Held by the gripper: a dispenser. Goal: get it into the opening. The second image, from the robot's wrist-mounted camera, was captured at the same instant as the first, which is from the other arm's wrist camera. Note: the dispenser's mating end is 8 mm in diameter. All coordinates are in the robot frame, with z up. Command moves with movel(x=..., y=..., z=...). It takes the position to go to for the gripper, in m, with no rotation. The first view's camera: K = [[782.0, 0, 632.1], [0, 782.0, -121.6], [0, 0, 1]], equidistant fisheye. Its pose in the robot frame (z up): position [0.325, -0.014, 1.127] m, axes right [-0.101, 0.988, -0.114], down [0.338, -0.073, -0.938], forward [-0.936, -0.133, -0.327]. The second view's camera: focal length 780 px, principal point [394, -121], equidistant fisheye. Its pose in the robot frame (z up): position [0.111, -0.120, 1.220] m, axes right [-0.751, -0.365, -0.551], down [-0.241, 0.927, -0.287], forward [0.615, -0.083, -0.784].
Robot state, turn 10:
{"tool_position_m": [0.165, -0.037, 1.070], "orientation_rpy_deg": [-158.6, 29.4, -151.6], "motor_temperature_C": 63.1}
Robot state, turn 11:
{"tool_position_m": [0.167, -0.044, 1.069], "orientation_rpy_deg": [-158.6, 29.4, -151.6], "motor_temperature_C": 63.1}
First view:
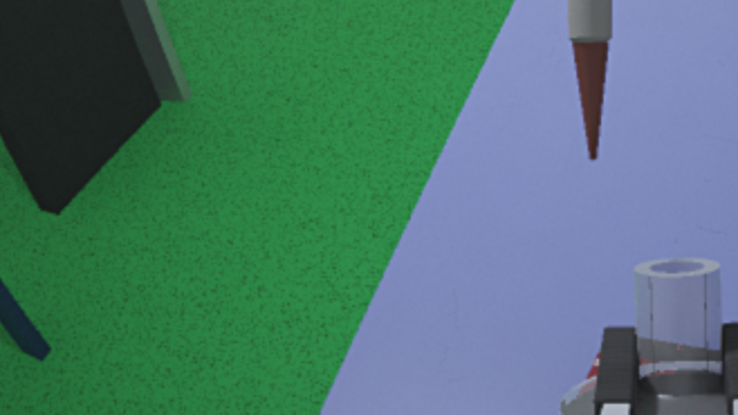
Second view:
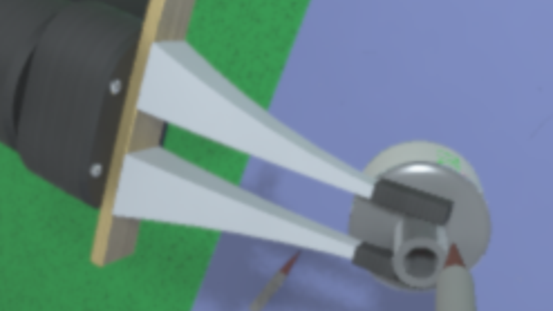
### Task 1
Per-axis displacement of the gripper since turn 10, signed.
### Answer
[0.002, -0.007, -0.001]

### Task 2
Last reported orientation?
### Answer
[-158.6, 29.4, -151.6]
